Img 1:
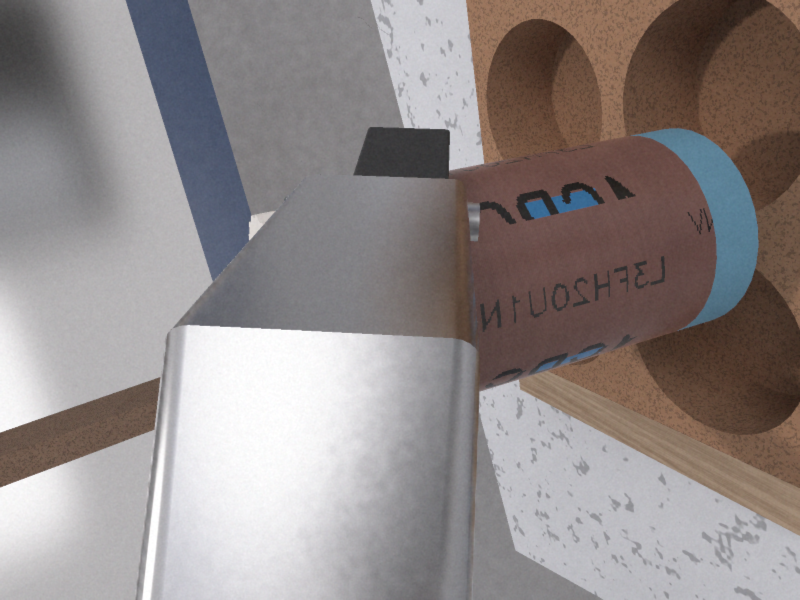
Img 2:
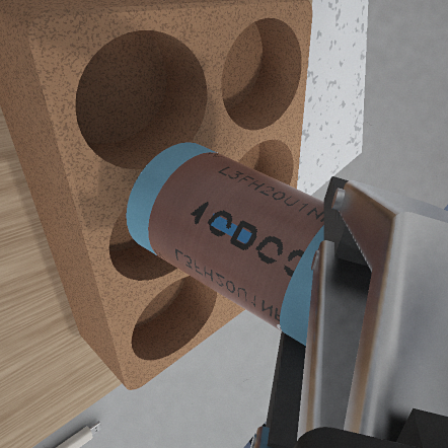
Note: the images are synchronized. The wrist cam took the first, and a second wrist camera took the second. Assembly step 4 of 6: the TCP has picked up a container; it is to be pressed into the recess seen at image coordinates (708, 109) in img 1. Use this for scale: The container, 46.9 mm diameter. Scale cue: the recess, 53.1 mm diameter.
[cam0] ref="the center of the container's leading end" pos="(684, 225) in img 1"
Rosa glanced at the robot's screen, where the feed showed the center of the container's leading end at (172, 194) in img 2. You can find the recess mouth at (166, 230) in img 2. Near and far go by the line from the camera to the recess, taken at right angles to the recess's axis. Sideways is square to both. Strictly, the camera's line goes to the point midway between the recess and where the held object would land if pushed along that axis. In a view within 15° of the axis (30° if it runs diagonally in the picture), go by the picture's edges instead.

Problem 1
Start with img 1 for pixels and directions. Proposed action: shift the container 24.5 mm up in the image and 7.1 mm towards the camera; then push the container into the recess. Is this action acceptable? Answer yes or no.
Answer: No. Swing the container's rear end 5 degrees down in the image and 7 degrees towards the camera, pivoting on its leading end. Then make that move, and push it straight in.
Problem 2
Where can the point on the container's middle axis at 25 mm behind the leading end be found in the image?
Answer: (598, 247)
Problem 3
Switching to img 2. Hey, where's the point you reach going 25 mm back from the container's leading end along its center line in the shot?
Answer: (219, 219)
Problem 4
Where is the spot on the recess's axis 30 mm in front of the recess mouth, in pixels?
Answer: (208, 262)
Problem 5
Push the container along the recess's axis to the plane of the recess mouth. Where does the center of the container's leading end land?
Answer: (157, 184)
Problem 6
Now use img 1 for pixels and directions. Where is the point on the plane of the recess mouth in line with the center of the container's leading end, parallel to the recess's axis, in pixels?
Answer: (713, 214)
